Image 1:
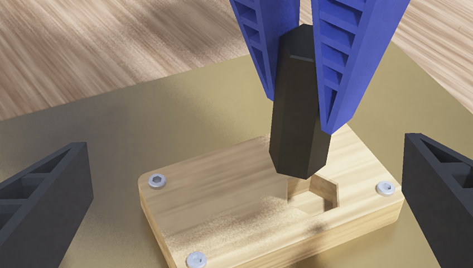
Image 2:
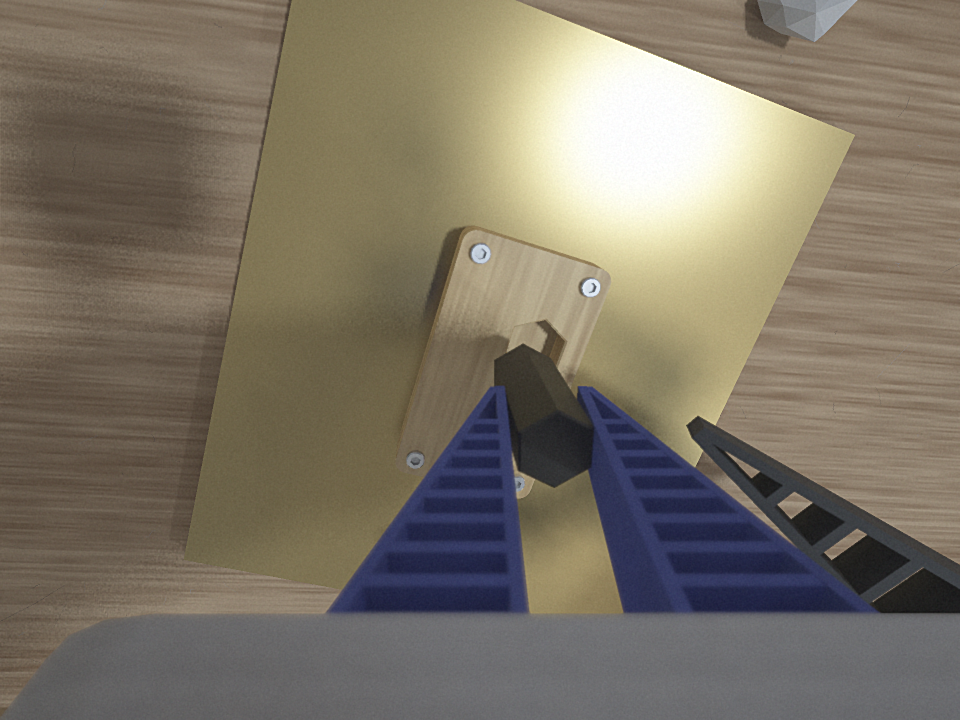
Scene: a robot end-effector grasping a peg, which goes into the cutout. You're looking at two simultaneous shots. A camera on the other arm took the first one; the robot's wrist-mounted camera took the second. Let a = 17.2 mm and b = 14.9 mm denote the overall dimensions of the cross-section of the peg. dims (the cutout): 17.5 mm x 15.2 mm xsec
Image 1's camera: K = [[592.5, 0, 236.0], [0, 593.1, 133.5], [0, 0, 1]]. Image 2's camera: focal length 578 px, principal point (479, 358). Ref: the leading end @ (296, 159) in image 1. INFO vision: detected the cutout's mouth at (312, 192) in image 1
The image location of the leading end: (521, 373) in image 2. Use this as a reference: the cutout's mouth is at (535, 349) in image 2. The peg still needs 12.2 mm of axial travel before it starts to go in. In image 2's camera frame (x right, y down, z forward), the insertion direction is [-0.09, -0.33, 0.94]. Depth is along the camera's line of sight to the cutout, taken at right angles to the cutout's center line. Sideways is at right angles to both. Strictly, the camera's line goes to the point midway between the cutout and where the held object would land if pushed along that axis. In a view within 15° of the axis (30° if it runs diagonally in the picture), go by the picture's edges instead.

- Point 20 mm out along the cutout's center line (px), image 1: (320, 147)
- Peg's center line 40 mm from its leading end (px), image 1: (312, 49)
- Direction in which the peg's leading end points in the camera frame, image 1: [-0.03, 0.71, 0.70]
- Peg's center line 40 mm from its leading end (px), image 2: (554, 445)
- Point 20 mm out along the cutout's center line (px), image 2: (549, 374)
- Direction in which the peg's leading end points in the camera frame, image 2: [-0.09, -0.33, 0.94]
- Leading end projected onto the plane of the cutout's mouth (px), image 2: (515, 358)
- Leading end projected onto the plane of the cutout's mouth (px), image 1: (293, 186)
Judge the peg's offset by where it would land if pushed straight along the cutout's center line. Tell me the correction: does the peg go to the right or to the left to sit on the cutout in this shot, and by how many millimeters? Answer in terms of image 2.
To the right, 6.3 millimeters
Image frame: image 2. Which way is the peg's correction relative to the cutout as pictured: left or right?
Right
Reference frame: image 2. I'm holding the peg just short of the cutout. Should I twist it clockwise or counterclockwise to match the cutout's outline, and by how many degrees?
Clockwise, 18 degrees.
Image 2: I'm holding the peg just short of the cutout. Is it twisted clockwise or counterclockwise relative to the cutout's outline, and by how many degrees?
Counterclockwise, 18 degrees.
